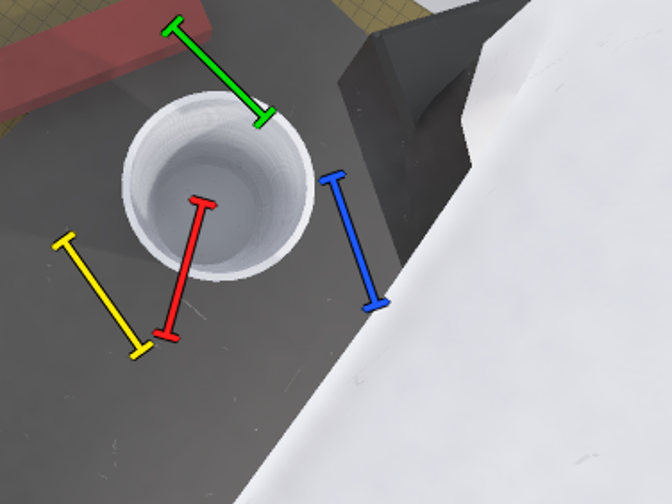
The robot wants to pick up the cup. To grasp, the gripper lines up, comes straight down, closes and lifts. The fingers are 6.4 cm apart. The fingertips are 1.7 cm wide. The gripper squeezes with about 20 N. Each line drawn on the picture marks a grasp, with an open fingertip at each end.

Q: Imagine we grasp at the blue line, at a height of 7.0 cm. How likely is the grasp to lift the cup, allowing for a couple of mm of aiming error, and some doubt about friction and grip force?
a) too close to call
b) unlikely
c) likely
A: b
